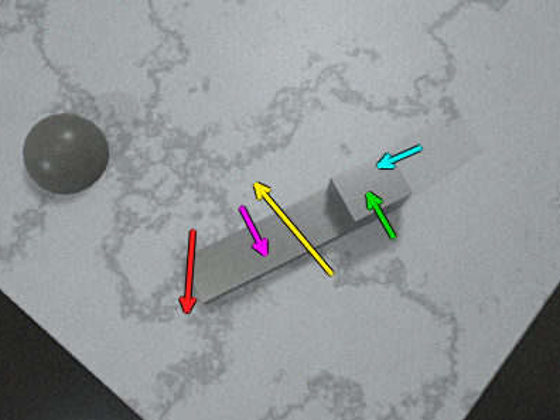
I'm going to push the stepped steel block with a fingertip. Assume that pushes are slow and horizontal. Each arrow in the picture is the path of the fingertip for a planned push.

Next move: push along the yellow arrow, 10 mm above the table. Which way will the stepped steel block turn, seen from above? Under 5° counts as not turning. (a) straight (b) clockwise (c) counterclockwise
b
